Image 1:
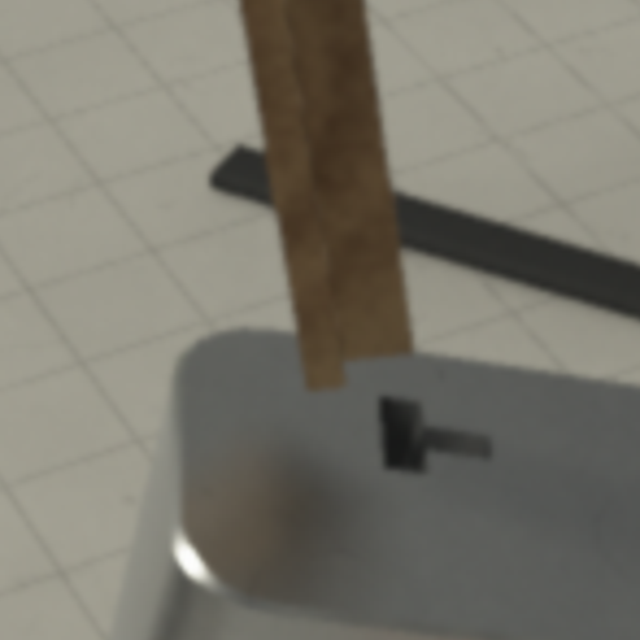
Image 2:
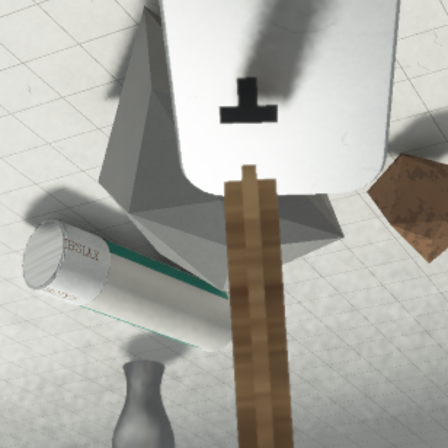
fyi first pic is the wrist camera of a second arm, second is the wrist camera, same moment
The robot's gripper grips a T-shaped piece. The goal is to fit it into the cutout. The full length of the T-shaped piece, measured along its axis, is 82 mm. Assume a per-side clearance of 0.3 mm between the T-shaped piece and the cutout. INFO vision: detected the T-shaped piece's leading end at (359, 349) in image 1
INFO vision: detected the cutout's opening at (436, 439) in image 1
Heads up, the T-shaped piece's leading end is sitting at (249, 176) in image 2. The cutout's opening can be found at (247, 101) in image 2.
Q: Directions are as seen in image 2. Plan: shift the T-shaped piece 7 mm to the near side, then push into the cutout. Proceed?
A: No. Swing the T-shaped piece's rear end 3 degrees left and 20 degrees to the near side, pivoting on its tip. Then make that move, and slide it straight in.
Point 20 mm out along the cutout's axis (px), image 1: (503, 224)
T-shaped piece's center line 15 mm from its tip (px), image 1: (333, 186)
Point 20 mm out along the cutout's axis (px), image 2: (248, 208)
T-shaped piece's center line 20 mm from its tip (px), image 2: (257, 308)
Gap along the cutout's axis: 7 mm
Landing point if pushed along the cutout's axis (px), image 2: (249, 140)
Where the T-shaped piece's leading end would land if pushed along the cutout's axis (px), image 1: (337, 424)
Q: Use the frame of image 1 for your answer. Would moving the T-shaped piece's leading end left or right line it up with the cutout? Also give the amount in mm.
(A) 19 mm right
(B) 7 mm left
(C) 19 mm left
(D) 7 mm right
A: D
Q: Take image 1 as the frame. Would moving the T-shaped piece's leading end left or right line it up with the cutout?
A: Right
